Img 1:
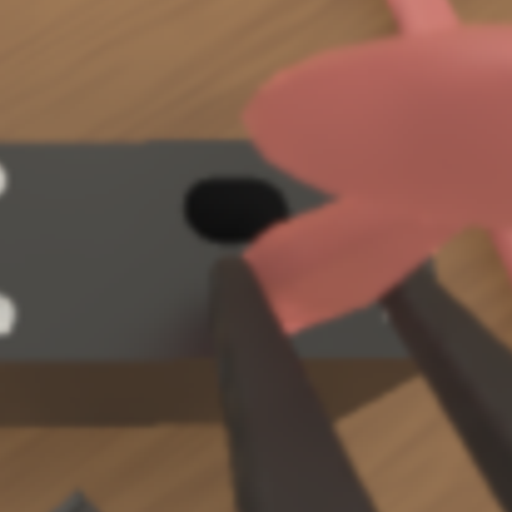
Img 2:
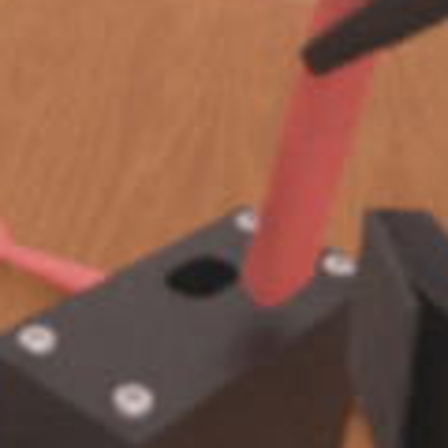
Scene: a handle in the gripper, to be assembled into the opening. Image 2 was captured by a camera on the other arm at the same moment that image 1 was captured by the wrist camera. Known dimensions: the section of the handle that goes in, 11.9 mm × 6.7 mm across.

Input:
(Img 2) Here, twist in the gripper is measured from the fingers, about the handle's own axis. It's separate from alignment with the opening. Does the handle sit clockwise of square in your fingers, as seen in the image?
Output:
Yes
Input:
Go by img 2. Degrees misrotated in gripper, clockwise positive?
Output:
+11°
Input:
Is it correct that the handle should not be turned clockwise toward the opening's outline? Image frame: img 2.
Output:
Yes
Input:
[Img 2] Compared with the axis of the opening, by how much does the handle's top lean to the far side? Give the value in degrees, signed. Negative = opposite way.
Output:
-11
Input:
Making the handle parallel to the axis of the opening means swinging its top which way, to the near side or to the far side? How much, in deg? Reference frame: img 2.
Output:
far side, 11°
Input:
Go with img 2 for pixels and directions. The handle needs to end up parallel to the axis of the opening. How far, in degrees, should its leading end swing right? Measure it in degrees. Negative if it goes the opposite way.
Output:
4
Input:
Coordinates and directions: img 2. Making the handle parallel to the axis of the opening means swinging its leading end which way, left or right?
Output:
right
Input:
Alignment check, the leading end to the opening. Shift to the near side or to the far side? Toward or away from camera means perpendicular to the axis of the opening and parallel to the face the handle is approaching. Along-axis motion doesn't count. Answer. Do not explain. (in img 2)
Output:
far side
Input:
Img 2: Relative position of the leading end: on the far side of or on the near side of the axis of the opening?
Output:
near side
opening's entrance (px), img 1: (236, 210)
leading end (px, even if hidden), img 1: (259, 300)
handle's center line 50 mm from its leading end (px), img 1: (319, 265)
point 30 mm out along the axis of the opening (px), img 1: (293, 137)
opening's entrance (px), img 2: (202, 276)
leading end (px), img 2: (271, 293)
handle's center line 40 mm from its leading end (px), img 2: (333, 76)
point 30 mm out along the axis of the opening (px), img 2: (231, 103)
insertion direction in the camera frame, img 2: [-0.13, 0.93, 0.35]
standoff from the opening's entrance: 3.0 mm
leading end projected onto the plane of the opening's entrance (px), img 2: (268, 310)
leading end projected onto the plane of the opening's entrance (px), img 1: (254, 306)
